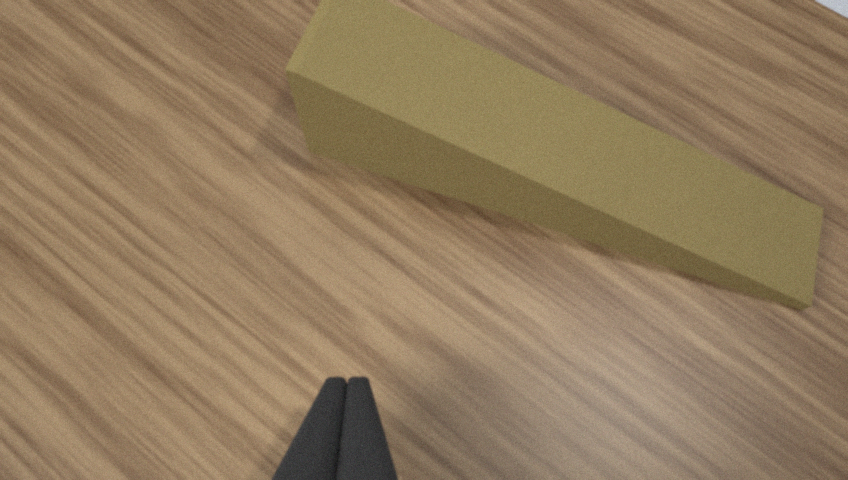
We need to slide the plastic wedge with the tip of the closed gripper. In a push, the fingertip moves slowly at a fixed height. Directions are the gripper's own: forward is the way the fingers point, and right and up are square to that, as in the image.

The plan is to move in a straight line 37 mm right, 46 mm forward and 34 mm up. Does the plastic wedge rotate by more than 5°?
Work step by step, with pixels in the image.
The push goes from [350, 410] to [536, 121].
In the image, it goes mostly up.
The center of mass is at [500, 138]. Projected to the push's height, it's at [501, 134].
The push's line passes right of the center of mass.
Pushing up, right of the center of mass, turns it counterclockwise.
Answer: Yes
